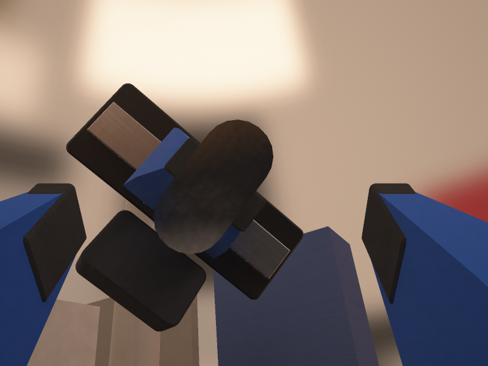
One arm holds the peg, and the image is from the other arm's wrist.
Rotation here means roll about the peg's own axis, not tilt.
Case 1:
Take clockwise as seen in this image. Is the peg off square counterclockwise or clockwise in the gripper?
counterclockwise
